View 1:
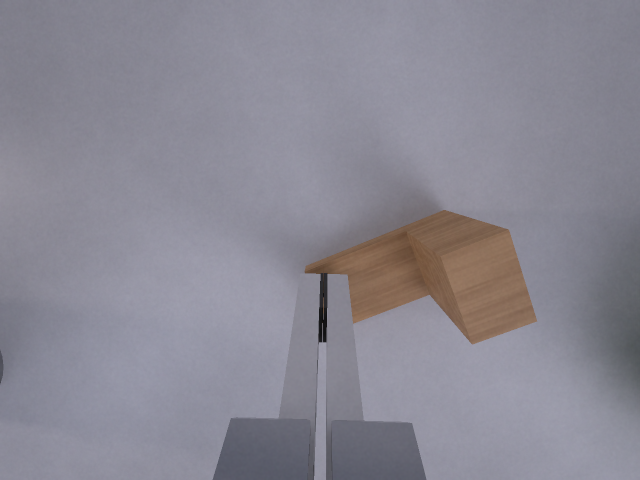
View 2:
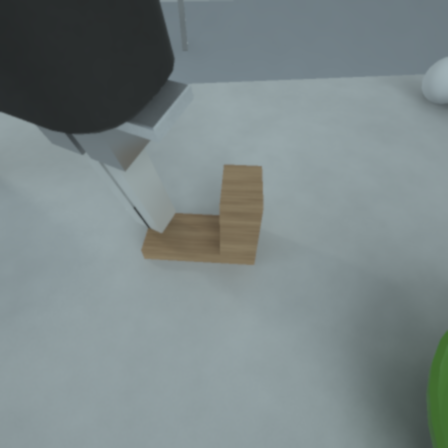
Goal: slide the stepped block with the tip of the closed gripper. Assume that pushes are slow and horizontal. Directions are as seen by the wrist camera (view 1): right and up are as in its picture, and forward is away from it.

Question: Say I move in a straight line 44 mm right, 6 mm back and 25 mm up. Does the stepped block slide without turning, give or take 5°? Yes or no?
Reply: No
